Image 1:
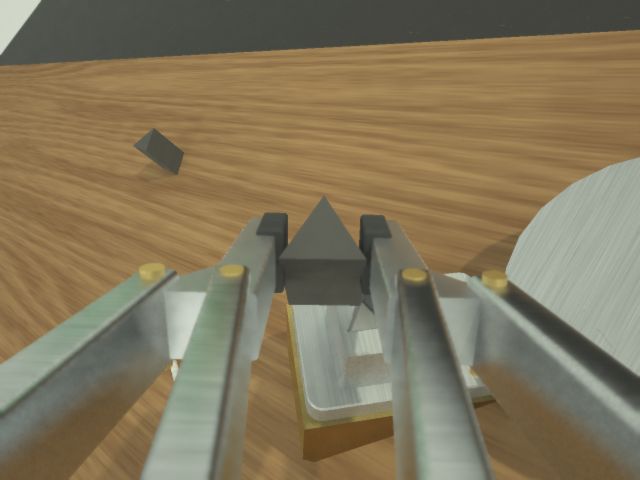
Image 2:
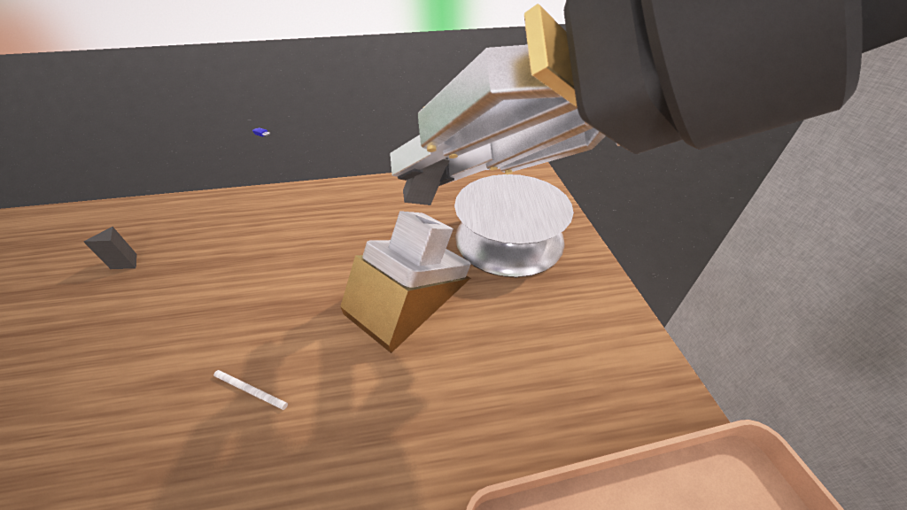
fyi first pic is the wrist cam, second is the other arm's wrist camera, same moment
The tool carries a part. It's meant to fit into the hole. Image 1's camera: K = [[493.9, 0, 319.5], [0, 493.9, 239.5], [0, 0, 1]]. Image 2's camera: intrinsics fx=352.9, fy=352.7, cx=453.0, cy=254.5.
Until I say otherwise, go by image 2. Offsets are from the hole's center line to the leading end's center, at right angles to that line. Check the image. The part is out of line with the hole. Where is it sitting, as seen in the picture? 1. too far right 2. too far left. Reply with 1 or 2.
2
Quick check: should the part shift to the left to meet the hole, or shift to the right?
It should shift to the right.
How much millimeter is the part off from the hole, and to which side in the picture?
13.2 mm to the left
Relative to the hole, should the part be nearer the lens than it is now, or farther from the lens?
Farther
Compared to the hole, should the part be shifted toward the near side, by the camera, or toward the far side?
Toward the far side, 11.6 mm.
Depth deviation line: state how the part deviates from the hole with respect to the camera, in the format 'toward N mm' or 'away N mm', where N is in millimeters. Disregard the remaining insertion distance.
toward 11.6 mm
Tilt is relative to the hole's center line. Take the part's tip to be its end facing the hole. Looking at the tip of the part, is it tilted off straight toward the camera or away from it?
Away
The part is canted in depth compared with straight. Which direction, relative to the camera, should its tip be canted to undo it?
Toward the camera
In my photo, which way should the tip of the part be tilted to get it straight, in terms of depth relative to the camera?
Toward the camera
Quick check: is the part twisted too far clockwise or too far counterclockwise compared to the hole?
clockwise
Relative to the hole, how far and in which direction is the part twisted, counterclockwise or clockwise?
It's twisted 11° clockwise.
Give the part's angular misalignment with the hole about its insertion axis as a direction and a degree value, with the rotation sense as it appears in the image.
clockwise 11 deg
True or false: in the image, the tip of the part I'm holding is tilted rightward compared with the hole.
False
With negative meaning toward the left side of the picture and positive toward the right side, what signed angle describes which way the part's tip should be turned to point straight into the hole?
+4°
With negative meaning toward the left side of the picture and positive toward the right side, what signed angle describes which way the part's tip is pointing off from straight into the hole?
-4°
